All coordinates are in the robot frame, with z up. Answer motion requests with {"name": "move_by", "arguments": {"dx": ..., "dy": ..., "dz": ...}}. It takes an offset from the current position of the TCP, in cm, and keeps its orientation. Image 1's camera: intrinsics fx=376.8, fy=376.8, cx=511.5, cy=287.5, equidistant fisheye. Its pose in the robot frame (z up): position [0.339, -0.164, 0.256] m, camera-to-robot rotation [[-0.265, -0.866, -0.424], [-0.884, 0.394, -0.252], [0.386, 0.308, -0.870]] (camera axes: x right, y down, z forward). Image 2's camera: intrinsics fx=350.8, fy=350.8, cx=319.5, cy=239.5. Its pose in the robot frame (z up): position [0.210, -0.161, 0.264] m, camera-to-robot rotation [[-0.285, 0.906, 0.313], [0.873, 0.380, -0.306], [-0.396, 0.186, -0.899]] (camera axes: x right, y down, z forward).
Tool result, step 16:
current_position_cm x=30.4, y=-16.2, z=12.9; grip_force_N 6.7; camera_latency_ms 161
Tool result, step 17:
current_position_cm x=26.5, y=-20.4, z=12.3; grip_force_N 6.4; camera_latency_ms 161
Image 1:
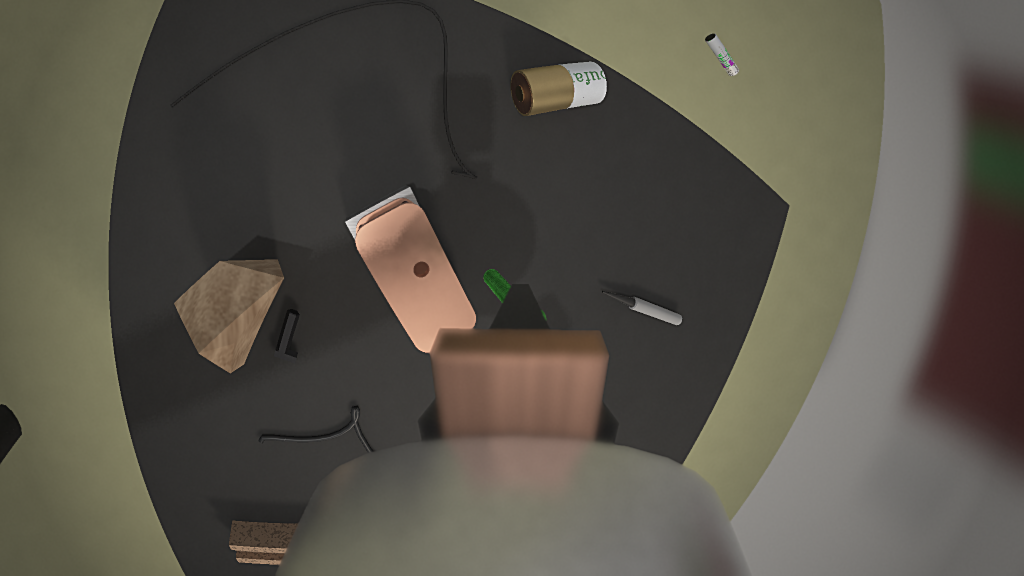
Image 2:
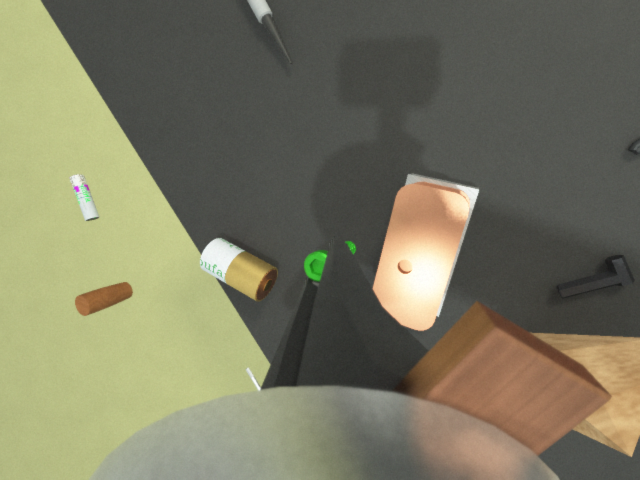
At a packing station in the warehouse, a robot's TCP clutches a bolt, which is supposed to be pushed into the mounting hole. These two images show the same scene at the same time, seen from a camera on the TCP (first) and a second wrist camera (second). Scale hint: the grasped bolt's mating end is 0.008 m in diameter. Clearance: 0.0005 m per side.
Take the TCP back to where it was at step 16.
{"name": "move_by", "arguments": {"dx": 3.9, "dy": 4.2, "dz": 0.6}}
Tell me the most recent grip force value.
6.4 N
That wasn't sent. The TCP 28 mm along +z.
{"name": "move_by", "arguments": {"dx": 0.0, "dy": 0.0, "dz": 2.8}}
